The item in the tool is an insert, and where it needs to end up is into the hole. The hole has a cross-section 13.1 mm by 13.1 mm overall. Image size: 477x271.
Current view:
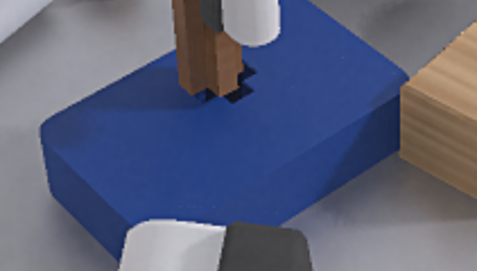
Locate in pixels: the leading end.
(211, 78)
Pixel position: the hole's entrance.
(222, 80)
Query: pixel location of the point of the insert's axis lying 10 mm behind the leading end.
(208, 36)
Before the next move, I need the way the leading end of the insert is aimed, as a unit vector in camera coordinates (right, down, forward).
[0.02, 0.84, 0.54]
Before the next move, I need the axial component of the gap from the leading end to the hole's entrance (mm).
2.3 mm
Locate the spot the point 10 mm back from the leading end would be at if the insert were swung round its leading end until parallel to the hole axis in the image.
(208, 39)
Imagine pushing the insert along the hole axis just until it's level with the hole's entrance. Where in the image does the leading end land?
(212, 86)
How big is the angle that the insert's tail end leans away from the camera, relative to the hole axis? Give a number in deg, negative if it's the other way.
+5
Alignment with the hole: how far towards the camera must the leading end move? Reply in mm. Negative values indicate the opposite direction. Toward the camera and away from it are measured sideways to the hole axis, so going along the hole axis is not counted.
-1.6
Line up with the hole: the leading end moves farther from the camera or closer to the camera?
farther
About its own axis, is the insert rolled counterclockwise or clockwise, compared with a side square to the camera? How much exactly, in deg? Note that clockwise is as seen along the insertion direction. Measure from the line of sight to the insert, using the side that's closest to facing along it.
counterclockwise, 31 degrees
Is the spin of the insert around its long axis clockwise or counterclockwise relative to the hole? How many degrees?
clockwise, 3 degrees
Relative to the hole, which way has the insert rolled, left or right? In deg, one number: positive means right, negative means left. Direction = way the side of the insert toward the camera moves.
-3
